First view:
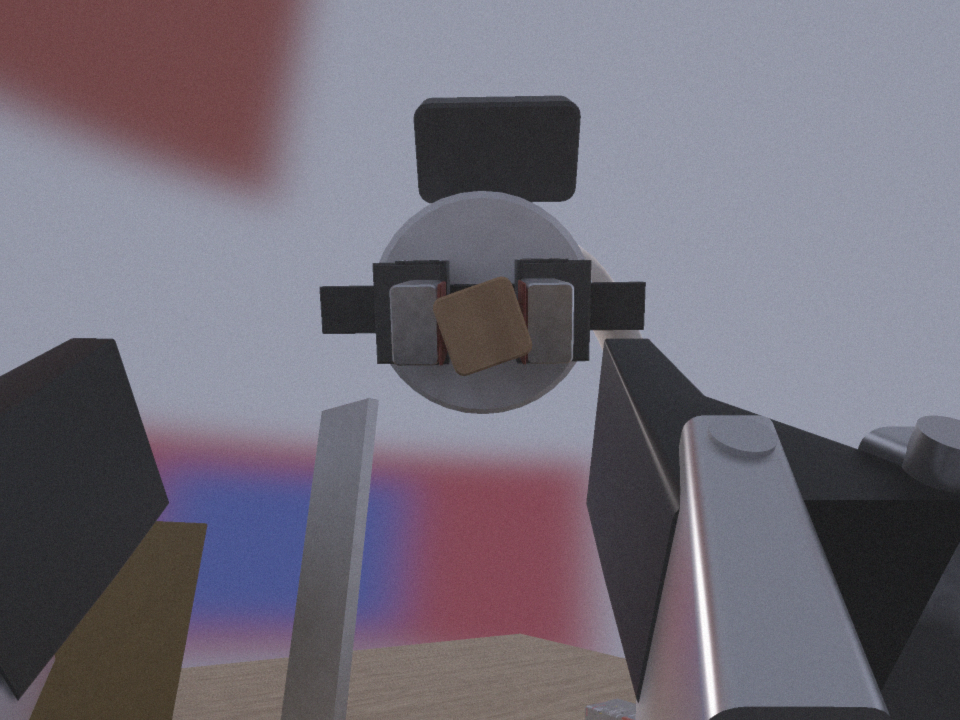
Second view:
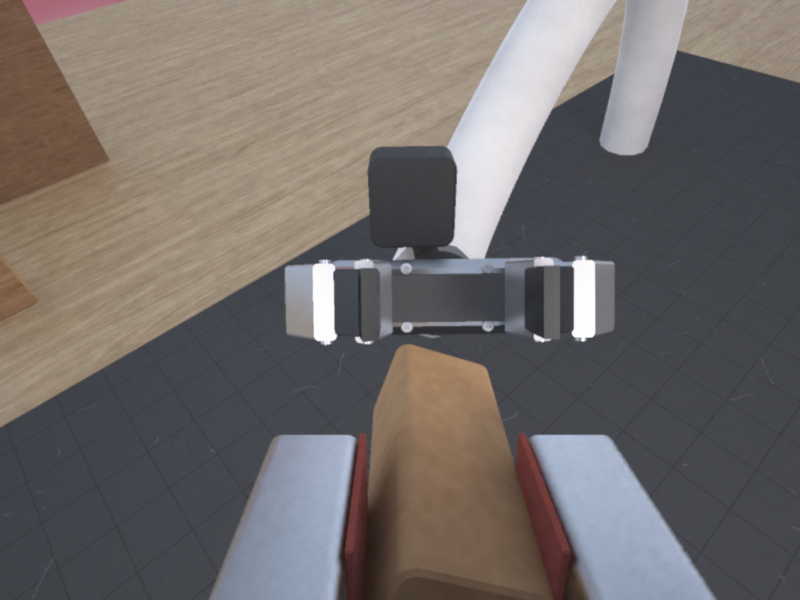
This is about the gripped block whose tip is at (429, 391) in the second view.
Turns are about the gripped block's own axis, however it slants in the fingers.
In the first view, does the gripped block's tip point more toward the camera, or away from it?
toward
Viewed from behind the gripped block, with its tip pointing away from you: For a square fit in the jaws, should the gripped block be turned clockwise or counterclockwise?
counterclockwise
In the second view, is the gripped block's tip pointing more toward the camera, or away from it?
away
